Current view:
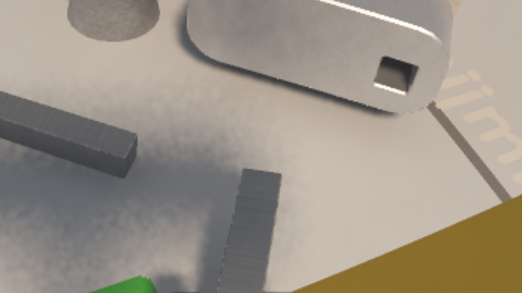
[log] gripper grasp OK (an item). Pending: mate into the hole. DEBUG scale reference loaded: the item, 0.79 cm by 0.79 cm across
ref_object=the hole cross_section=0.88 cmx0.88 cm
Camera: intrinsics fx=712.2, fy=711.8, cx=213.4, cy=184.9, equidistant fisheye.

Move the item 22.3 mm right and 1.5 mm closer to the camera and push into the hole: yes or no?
No. Swing the item's back end 6° left and 3° farther from the camera, pivoting on its leading end. Roll it 6° clockwise, as seen from its back end. Then make that move, and slide it straight in.
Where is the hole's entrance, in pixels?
(395, 75)
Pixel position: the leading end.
(261, 183)
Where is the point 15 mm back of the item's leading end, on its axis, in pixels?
(250, 242)
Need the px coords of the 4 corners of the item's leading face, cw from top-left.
(242, 166), (282, 172), (279, 198), (240, 193)
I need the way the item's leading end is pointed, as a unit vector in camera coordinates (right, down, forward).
[0.18, -0.73, 0.66]
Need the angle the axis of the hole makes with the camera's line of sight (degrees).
40
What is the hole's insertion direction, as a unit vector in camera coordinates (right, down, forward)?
[0.29, -0.74, 0.61]
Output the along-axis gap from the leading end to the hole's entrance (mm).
40.0
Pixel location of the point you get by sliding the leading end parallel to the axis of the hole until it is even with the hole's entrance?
(302, 57)
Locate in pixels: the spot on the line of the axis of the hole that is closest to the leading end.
(372, 207)
